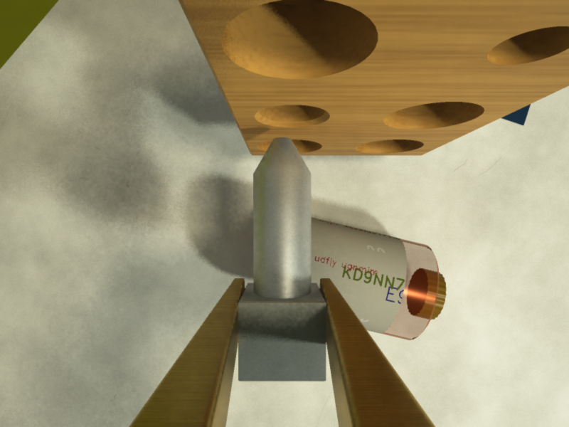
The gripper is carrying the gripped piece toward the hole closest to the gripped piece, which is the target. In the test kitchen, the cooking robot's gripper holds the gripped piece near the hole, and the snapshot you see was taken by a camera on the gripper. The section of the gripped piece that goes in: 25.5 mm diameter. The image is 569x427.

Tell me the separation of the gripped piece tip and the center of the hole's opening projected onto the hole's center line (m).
0.0067 m
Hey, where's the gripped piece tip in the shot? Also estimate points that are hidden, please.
(282, 139)
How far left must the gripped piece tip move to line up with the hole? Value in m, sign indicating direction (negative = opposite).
-0.0042
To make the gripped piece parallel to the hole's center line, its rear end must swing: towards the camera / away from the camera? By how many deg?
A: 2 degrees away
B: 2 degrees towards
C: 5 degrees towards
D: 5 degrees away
B
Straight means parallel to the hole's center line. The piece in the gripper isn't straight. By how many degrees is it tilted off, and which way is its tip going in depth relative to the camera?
2°, tip toward the camera
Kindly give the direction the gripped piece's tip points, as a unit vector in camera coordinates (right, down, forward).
[0.00, -1.00, -0.02]
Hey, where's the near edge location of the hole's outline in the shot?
(292, 106)
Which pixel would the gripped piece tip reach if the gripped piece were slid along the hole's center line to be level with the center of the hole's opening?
(282, 123)
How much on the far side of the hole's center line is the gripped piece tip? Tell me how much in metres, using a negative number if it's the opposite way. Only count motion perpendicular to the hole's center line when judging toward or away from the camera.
0.0095
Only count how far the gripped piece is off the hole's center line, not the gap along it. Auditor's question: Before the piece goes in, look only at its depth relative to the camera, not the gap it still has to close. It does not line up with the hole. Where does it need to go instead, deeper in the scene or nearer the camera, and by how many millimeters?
Nearer the camera, 9.5 mm
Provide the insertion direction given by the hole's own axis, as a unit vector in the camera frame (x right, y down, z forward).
[0.00, -1.00, 0.02]
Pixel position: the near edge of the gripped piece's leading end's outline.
(282, 137)
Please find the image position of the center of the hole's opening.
(292, 117)
